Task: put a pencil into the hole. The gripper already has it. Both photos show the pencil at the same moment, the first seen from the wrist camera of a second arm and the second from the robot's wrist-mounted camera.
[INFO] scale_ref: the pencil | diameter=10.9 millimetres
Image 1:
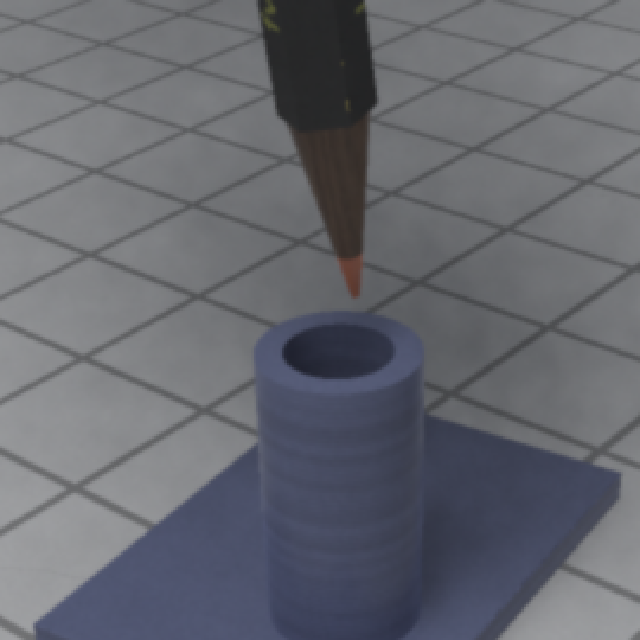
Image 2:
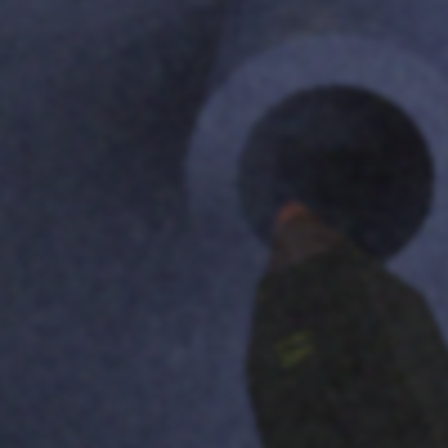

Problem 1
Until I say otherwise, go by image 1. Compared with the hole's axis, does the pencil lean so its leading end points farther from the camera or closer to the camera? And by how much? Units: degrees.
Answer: 4.7 degrees farther
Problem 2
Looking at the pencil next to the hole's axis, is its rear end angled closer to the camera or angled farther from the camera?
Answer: closer
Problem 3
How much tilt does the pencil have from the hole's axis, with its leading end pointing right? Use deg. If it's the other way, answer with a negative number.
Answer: +6.6
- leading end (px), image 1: (355, 295)
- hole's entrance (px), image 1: (338, 350)
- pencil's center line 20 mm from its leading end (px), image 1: (331, 135)
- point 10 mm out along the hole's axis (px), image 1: (336, 272)
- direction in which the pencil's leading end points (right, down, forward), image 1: [0.14, 0.74, 0.65]
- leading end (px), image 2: (291, 210)
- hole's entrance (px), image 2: (336, 180)
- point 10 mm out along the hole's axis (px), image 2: (332, 226)
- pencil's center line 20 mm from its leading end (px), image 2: (327, 315)
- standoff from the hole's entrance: 6 mm
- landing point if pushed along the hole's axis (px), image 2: (294, 182)
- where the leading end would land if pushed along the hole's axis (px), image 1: (356, 343)
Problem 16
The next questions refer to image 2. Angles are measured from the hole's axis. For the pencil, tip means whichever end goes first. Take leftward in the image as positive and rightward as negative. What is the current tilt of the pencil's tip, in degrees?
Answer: 8.1°
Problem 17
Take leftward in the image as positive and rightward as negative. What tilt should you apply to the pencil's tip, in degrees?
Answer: -8.1°
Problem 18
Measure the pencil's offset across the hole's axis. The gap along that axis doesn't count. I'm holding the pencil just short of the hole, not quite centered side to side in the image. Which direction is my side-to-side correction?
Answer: Rightward.
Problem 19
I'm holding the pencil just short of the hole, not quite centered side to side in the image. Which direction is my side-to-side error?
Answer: Leftward.
